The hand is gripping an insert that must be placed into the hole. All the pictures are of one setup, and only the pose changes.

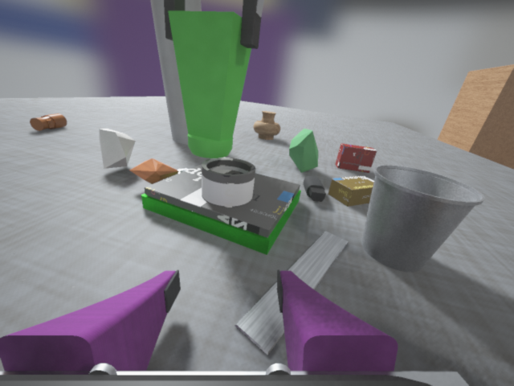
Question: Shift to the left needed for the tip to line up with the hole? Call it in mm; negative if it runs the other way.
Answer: -14

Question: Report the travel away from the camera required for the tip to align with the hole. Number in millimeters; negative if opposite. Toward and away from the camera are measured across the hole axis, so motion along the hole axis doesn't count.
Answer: -8

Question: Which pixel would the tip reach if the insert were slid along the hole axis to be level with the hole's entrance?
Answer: (210, 160)

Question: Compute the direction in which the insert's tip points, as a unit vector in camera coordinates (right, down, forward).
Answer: [-0.11, 0.90, 0.43]

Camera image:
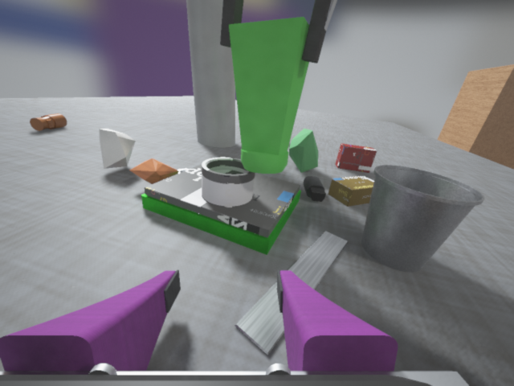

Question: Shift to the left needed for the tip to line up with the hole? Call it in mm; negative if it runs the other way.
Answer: 24

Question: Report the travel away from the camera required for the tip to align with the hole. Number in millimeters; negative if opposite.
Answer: 10

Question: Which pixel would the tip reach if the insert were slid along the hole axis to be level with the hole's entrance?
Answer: (263, 173)

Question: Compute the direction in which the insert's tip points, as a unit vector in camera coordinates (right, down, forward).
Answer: [-0.06, 0.93, 0.35]

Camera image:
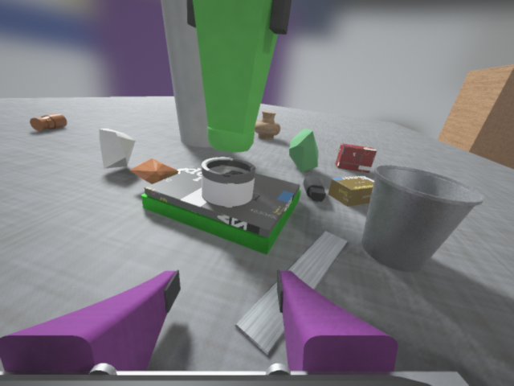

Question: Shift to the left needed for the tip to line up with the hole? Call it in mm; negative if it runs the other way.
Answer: 0

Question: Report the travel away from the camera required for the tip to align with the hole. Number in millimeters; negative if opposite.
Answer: 0

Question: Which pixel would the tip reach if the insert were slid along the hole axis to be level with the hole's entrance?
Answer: (229, 165)

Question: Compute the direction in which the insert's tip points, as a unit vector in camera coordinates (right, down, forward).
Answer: [-0.11, 0.90, 0.43]

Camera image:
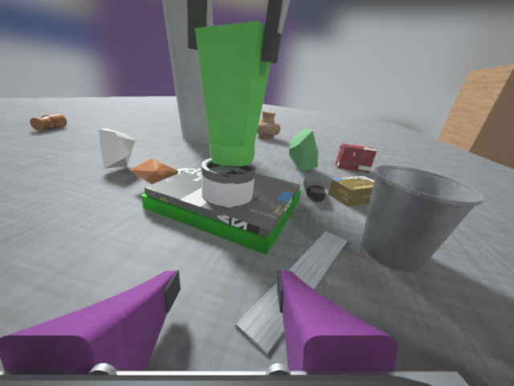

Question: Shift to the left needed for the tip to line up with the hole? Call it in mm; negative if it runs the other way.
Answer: 2

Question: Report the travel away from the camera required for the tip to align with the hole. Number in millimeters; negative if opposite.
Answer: 1

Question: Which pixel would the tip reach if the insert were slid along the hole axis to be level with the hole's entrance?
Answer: (231, 166)

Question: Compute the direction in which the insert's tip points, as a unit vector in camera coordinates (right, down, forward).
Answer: [-0.07, 0.96, 0.27]

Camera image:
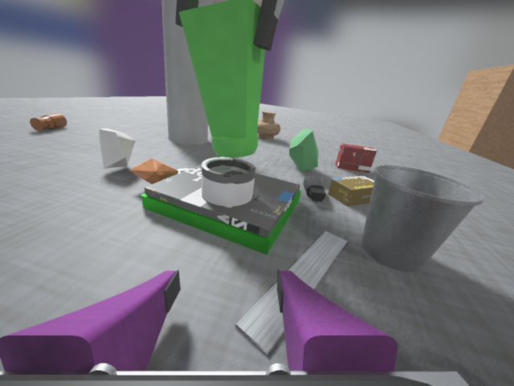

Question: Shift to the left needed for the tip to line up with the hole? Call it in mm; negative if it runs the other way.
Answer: 4

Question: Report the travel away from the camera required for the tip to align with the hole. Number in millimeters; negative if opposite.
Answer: 1

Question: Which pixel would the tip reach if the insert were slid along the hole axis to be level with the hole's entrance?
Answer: (235, 166)

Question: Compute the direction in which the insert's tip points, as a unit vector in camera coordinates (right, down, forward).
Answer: [0.04, 0.92, 0.39]

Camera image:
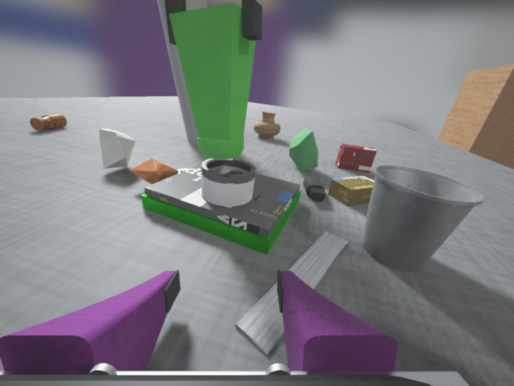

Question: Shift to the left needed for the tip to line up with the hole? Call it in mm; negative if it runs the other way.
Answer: -6

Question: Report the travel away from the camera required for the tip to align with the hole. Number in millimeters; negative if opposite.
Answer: -1

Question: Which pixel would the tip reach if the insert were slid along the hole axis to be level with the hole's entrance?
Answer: (221, 164)

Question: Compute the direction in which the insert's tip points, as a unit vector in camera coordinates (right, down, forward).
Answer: [-0.01, 0.92, 0.40]

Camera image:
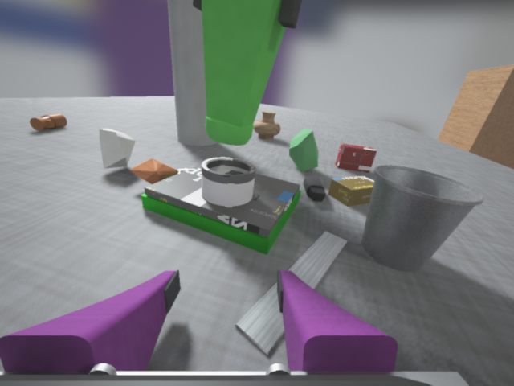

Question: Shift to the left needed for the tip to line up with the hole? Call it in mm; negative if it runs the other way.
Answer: -2

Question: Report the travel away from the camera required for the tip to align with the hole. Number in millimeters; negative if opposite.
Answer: 0

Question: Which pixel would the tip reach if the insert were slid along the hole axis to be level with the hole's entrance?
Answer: (226, 165)

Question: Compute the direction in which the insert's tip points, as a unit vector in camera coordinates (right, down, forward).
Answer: [-0.20, 0.87, 0.46]
